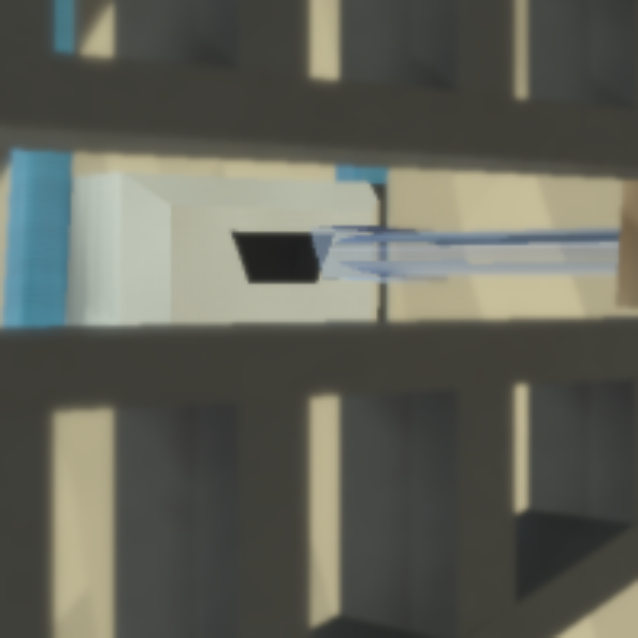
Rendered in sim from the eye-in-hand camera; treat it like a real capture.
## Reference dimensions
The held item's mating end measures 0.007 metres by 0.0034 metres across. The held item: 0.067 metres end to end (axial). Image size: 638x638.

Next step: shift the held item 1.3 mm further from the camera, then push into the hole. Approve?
No. Twist the held item 3.7° anticlockwise, as seen from its back end. Then make that move, and push it straight in.
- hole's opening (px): [283, 257]
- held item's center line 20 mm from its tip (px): [515, 253]
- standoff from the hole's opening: 14.3 mm
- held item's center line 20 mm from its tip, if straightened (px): [506, 253]
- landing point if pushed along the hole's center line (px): [265, 257]
